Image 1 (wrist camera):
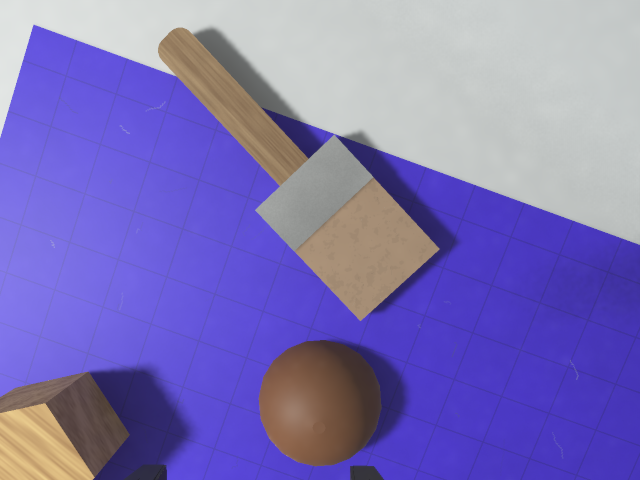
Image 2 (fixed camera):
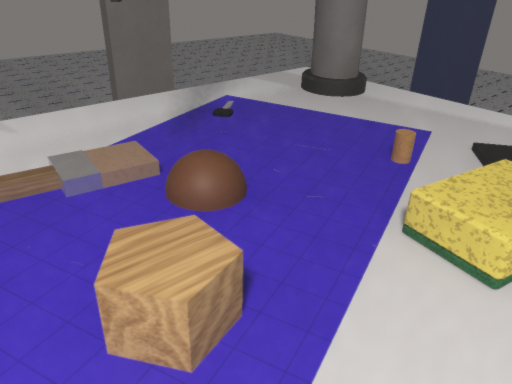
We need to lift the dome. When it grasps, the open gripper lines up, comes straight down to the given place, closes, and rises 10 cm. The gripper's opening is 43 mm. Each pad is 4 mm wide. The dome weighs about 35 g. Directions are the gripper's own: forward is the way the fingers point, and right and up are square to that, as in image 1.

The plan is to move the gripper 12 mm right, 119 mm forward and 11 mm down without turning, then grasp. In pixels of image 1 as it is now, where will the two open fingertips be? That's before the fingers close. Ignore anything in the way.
(274, 356) and (365, 356)

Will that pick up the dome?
No

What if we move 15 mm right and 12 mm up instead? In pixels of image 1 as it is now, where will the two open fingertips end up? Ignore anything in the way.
(229, 422) and (415, 423)

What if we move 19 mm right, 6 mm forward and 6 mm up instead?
(252, 437) and (428, 438)

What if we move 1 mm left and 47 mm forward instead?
(211, 393) and (341, 394)

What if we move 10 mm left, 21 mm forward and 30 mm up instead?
(152, 326) and (310, 326)

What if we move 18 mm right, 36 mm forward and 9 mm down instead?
(262, 435) and (402, 435)

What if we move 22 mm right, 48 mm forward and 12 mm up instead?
(278, 358) and (410, 358)
